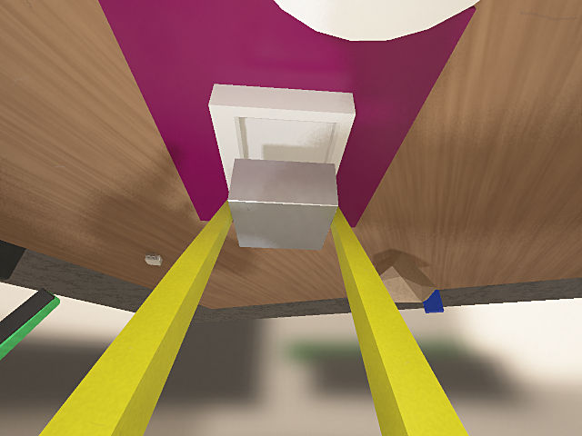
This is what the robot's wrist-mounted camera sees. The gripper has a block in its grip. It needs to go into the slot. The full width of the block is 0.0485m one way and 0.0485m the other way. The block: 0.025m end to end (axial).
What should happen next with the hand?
It's lined up and straight, so push it straight in.

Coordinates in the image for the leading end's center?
(283, 190)

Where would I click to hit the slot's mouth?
(285, 157)

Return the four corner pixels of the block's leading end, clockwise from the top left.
(234, 157), (334, 163), (319, 214), (244, 211)

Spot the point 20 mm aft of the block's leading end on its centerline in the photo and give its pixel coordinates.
(282, 221)

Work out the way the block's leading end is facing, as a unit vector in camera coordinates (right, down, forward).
[0.02, -0.86, 0.51]

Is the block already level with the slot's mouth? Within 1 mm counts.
No

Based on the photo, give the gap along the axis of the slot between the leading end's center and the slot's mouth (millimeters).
24.0 mm

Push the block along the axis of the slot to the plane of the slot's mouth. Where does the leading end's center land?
(284, 158)

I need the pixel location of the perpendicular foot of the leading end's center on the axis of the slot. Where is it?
(284, 189)
